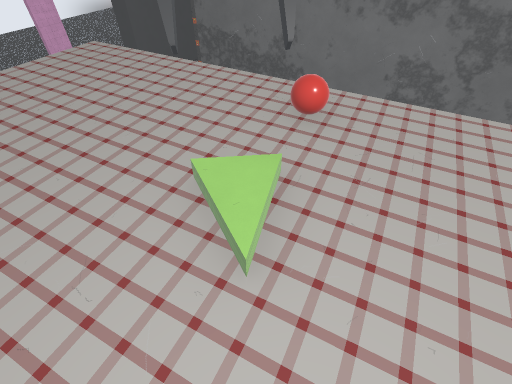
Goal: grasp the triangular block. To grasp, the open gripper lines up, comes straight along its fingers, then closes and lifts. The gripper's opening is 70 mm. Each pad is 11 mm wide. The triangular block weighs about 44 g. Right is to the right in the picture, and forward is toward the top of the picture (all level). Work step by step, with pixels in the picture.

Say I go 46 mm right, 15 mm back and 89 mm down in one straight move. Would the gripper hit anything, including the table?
Path of the gripper's tip: (232, 47) to (294, 171)
Height above the table: 81 mm to -8 mm
After 90 mm, a finger hits the table at (244, 164).
Answer: Yes.
